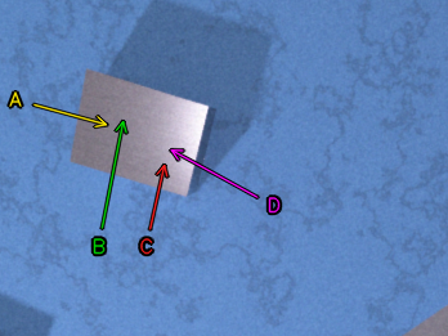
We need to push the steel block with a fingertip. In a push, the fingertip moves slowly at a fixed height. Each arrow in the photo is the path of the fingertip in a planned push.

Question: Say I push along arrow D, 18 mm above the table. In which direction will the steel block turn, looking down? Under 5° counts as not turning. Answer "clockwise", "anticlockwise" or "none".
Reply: none
